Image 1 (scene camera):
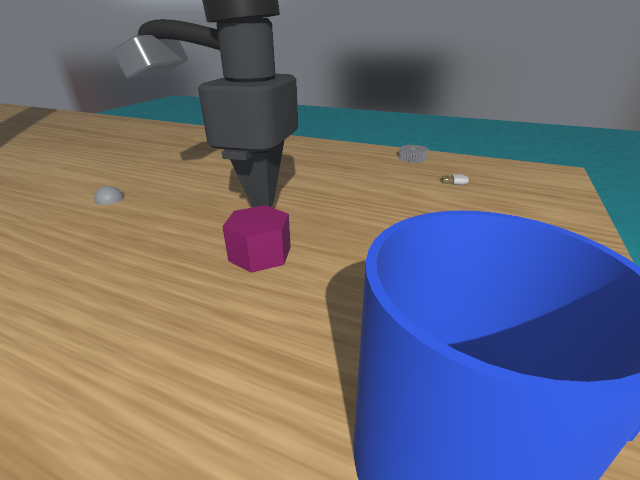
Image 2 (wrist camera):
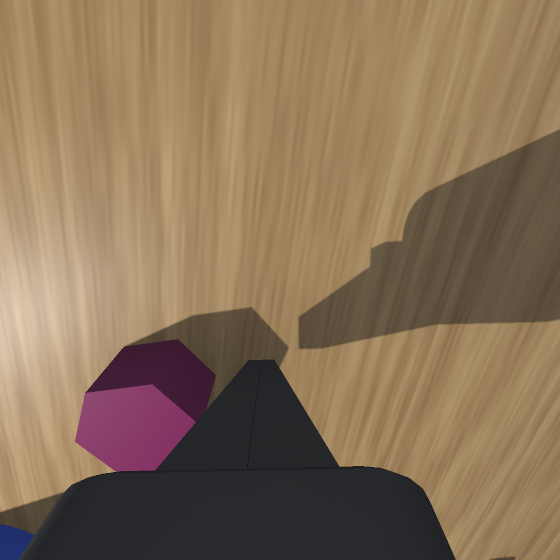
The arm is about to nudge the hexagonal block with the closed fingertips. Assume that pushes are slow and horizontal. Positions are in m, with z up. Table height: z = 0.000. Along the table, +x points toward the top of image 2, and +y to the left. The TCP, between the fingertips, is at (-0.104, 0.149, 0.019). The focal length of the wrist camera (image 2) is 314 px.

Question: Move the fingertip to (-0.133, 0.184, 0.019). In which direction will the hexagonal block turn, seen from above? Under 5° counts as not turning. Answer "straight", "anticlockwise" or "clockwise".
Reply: clockwise

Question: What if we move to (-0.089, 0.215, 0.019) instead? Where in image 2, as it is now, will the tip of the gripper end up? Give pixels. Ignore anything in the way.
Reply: (104, 345)

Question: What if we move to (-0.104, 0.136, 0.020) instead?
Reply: (292, 377)

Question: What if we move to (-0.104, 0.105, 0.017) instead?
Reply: (361, 371)
